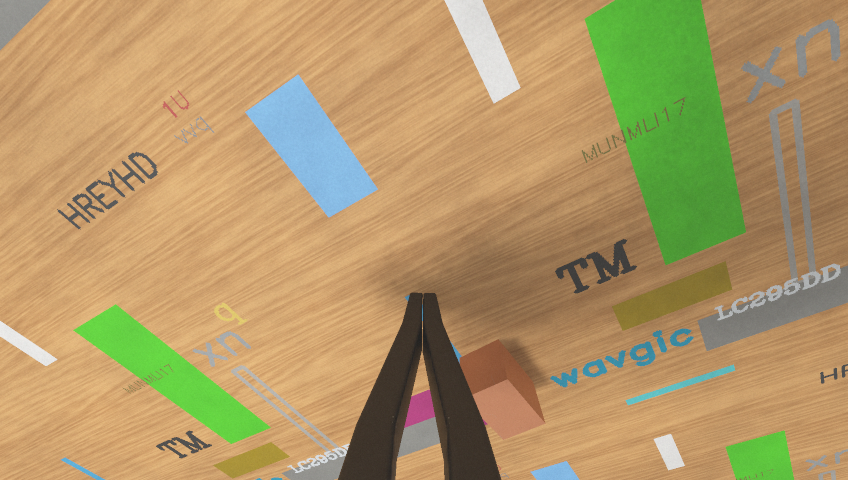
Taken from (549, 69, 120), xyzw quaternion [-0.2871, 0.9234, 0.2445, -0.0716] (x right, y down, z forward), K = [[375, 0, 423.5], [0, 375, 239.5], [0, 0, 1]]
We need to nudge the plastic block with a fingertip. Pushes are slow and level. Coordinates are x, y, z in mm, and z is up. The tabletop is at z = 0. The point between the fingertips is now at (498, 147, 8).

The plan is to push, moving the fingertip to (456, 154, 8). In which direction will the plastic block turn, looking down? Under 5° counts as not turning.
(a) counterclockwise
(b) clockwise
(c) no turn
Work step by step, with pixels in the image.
The push goes from (422, 308) to (495, 361).
In the image, it goes mostly right.
The center of mass is at (500, 389). Projected to the push's height, it's at (499, 384).
The push's line passes above the center of mass.
Pushing right, above the center of mass, turns it clockwise.
Answer: b
